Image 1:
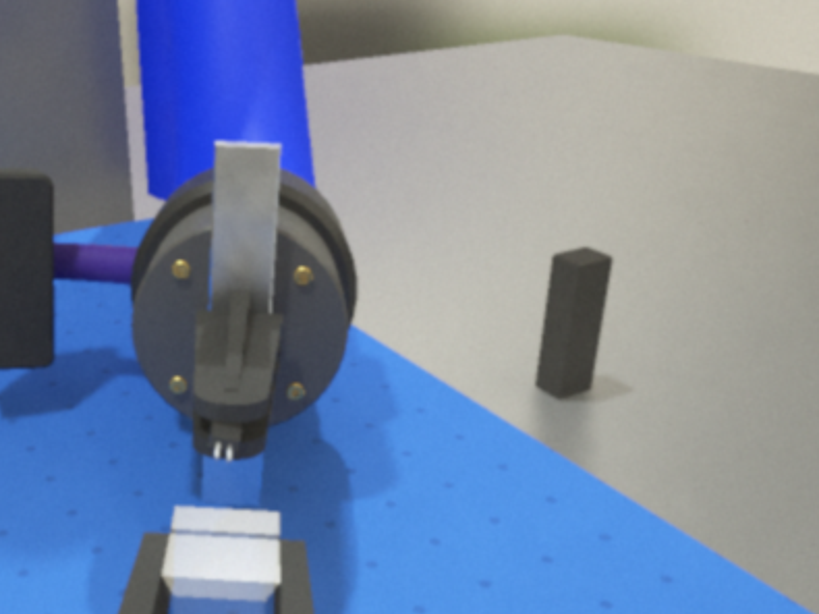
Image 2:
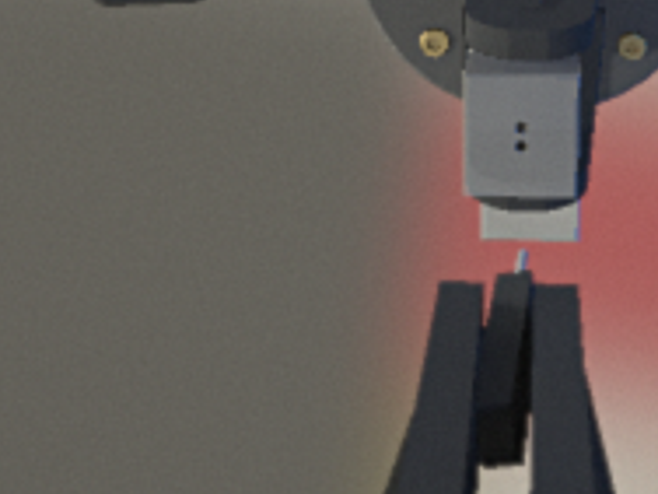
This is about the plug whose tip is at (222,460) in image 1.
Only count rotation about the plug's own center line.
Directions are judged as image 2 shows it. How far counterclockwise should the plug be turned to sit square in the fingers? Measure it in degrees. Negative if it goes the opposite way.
-12
